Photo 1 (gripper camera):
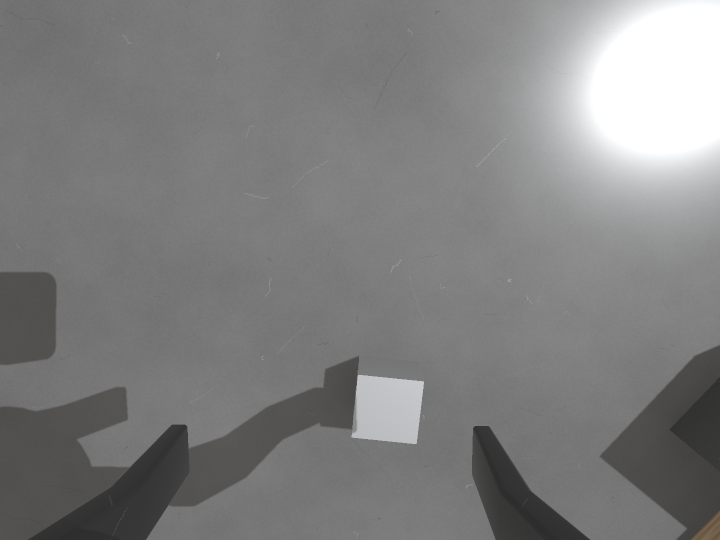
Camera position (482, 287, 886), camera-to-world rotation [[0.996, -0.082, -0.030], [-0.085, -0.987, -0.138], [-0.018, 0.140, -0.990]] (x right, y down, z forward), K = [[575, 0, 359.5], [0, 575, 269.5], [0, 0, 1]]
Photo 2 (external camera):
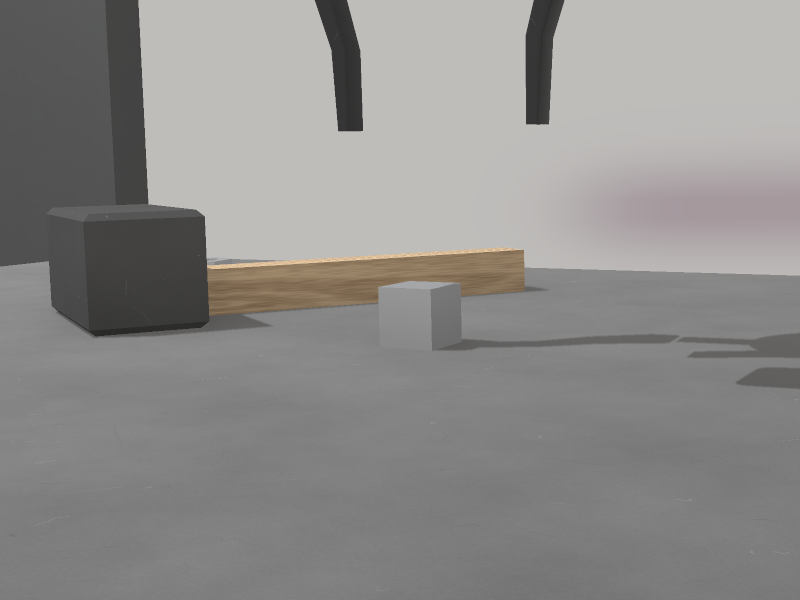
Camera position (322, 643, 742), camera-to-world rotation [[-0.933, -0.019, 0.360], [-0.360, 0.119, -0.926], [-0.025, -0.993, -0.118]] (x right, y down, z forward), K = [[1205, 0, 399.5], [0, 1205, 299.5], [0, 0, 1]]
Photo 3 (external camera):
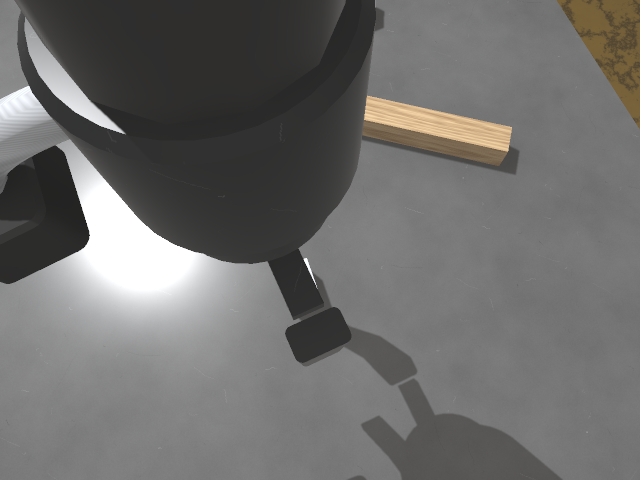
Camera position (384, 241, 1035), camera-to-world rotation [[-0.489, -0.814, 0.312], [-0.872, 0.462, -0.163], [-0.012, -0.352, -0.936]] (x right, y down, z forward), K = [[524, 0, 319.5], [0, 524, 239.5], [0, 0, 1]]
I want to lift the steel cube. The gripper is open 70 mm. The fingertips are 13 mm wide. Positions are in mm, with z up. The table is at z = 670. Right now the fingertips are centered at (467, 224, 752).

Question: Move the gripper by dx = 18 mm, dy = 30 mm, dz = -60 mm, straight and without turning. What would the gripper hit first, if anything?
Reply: Nothing
